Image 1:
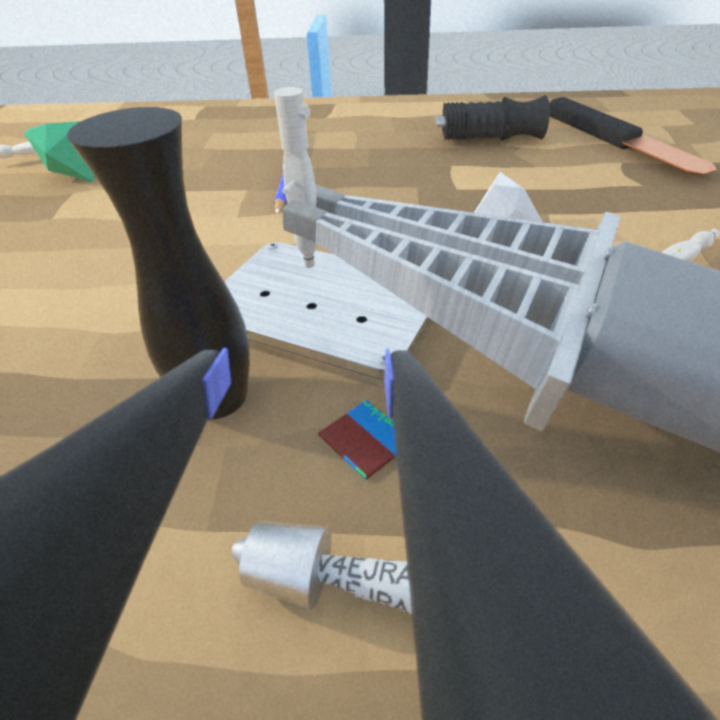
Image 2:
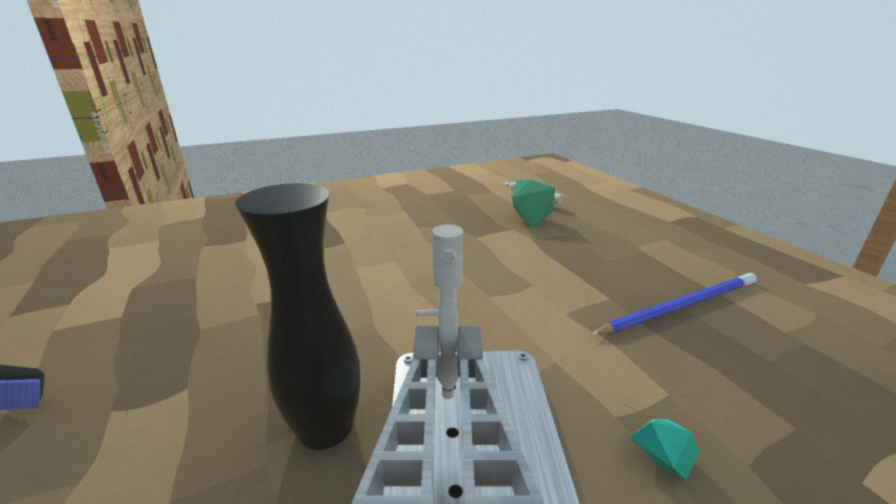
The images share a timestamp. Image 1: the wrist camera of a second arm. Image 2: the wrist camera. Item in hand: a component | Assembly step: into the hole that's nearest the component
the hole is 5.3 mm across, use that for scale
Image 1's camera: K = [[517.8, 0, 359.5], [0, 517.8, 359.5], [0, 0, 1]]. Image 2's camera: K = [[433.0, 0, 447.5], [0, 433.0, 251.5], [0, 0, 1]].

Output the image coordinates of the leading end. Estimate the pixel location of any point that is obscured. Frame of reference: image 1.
(309, 265)
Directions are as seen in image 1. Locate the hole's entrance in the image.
(311, 306)
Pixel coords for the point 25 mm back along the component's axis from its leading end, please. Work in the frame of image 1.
(303, 210)
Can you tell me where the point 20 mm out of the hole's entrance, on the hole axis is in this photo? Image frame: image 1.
(306, 269)
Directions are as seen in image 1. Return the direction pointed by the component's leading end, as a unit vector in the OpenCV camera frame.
[0.04, 0.72, 0.69]
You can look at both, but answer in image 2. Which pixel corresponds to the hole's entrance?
(452, 432)
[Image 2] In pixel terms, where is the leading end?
(448, 394)
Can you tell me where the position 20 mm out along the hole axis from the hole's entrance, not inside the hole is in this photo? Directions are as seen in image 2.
(452, 396)
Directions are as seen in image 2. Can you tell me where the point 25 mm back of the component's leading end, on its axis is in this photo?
(447, 342)
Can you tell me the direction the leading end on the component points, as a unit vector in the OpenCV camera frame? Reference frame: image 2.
[0.00, 0.89, 0.46]
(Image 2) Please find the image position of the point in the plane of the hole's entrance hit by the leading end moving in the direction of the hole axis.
(448, 438)
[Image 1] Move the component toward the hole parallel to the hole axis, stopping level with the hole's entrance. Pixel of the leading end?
(315, 310)
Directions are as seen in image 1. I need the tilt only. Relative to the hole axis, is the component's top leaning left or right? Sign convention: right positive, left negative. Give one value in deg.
0.0
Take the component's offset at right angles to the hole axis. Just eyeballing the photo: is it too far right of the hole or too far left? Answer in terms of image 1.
It's too far right.
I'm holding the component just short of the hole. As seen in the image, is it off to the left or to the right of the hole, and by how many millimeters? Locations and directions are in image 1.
To the right, 1.4 mm
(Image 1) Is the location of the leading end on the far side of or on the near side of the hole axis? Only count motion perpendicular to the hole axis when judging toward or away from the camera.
Near side
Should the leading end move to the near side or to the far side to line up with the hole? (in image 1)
Far side
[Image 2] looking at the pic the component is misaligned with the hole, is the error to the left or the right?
to the left
